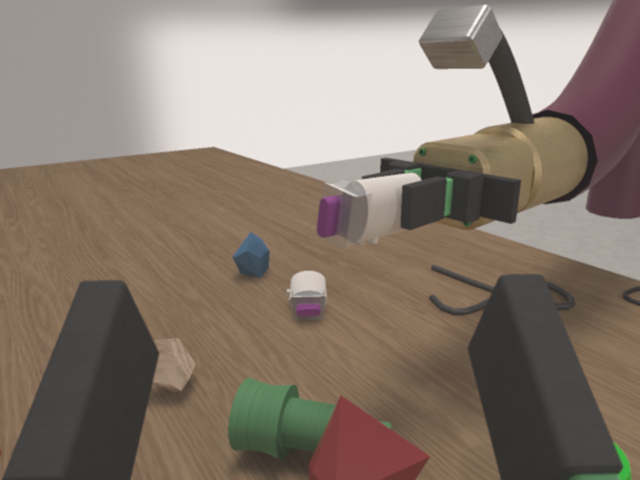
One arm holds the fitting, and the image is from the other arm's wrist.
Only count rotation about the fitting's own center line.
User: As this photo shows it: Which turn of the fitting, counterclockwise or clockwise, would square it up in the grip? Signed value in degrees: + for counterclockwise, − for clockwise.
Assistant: 7
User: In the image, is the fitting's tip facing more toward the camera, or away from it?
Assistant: Toward
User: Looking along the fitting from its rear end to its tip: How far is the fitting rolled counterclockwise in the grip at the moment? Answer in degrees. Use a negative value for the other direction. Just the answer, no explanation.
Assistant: 7
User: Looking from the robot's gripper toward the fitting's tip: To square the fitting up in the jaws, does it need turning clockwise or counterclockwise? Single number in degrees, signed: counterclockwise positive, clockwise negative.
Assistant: -7
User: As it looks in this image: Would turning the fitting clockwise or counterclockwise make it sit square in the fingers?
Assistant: Counterclockwise
